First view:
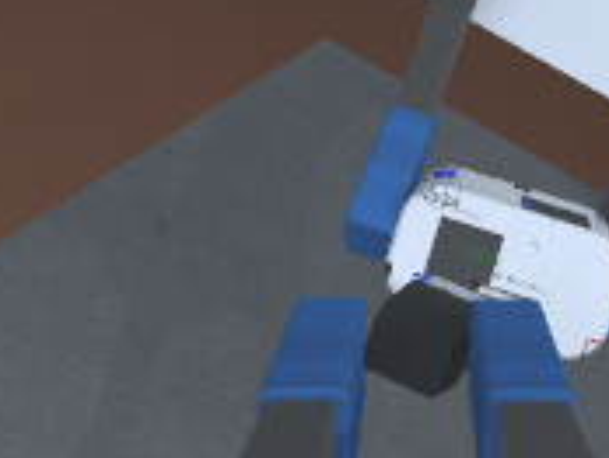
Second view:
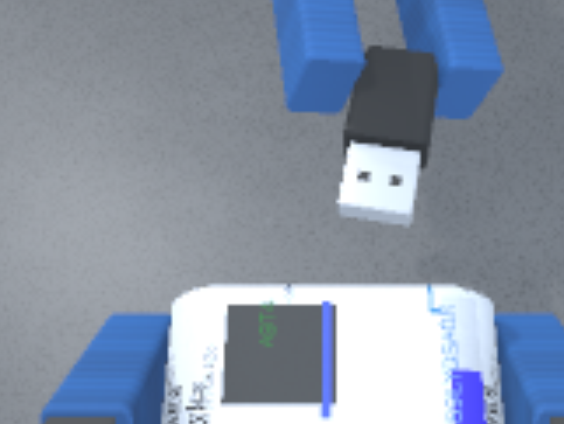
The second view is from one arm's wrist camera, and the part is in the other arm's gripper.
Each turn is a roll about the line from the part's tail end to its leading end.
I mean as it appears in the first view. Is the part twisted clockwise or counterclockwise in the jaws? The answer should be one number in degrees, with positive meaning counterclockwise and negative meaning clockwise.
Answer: -18.2

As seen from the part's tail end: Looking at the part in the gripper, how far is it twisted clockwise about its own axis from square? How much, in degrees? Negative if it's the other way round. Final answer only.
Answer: 18.2

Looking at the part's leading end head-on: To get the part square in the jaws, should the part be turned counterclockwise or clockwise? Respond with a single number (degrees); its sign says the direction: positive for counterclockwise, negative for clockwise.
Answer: -18.2

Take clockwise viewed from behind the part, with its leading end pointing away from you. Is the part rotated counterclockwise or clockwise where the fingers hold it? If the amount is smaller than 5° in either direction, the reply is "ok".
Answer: clockwise
